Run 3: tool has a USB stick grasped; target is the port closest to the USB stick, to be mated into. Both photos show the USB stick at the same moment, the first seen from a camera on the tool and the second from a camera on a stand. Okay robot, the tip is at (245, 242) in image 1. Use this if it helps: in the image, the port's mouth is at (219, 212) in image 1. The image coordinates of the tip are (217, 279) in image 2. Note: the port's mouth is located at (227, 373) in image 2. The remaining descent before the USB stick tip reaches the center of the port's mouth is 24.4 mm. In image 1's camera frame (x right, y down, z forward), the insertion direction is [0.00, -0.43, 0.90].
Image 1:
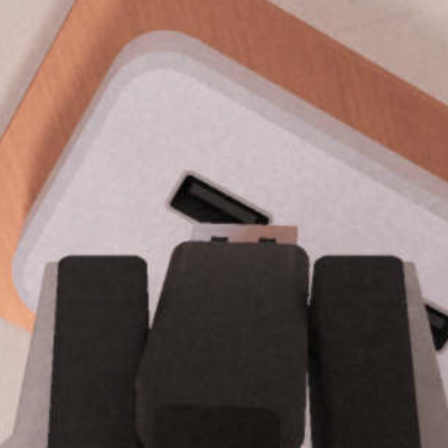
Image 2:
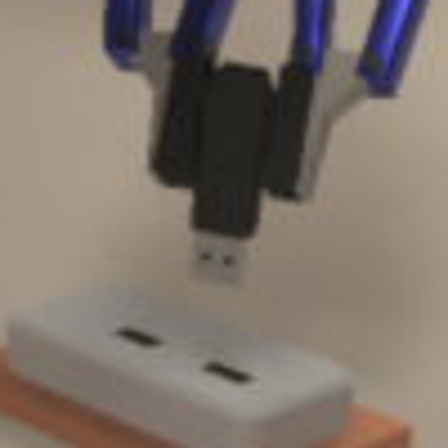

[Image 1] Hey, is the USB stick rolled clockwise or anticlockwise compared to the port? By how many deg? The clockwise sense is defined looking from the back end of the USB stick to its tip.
Anticlockwise, 30 degrees

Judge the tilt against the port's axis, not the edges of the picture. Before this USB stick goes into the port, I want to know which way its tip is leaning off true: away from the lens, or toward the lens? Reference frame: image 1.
Away from the lens

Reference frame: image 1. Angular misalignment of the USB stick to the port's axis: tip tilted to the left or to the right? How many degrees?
Right, 5 degrees

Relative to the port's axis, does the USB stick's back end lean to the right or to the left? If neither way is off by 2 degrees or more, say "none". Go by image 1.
Left

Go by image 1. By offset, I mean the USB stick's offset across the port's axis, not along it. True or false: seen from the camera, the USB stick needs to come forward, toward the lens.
False

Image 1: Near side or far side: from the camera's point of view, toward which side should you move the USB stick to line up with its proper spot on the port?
Far side
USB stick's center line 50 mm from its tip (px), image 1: (216, 439)
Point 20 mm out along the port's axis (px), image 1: (222, 270)
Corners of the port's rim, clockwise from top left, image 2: (200, 368), (216, 362), (255, 378), (239, 384)
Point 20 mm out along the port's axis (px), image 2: (232, 291)
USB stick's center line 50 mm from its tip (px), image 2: (244, 68)
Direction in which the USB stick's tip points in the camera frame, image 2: [-0.14, 0.95, 0.26]
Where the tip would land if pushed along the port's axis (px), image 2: (211, 380)
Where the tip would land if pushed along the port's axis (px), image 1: (239, 173)

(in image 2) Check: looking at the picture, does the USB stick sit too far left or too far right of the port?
Too far left

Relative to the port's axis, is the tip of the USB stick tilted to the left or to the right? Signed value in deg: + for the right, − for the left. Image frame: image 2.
-4

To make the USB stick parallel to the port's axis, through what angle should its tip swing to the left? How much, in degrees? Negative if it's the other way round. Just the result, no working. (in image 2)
-4
